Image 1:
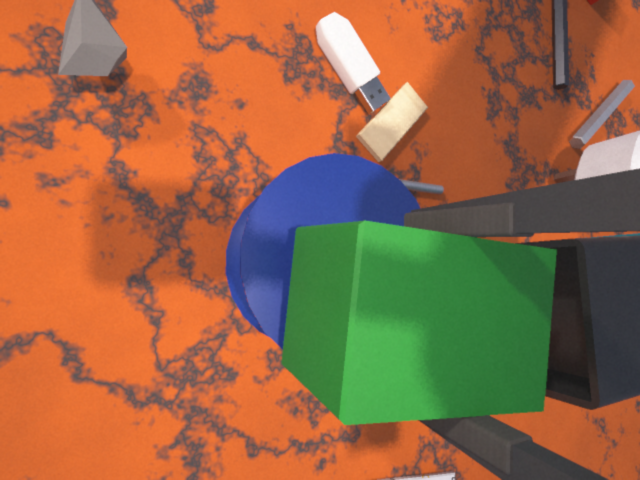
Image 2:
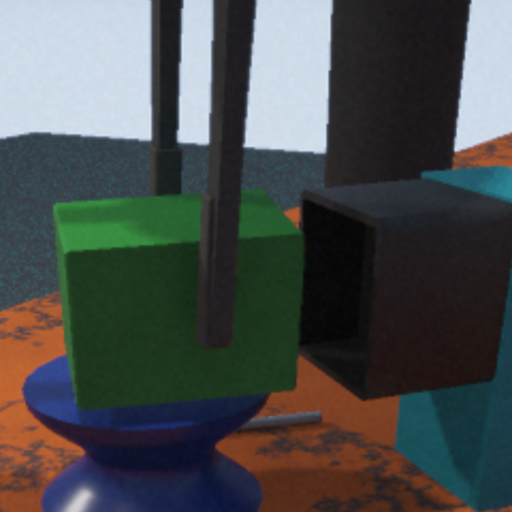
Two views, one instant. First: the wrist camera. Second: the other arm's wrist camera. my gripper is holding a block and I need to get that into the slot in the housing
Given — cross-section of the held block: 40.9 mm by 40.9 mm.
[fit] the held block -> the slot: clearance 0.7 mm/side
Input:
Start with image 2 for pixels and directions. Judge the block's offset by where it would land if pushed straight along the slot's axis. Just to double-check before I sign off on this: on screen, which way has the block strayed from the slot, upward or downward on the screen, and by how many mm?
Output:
Upward, 3.1 mm

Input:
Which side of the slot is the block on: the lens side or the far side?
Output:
the far side

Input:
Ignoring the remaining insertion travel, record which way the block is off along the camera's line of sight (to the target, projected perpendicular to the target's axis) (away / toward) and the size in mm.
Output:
Away, 0.9 mm

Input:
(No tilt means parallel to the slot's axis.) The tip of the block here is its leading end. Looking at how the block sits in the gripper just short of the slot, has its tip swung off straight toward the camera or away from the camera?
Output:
Its tip has swung 8.1° toward the camera.

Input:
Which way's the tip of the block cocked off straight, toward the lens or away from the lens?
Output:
Toward

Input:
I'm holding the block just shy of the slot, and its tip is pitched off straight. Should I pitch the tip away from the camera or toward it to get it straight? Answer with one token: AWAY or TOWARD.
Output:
AWAY

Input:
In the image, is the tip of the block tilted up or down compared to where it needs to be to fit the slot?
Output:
down

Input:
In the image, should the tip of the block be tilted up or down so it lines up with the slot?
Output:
up
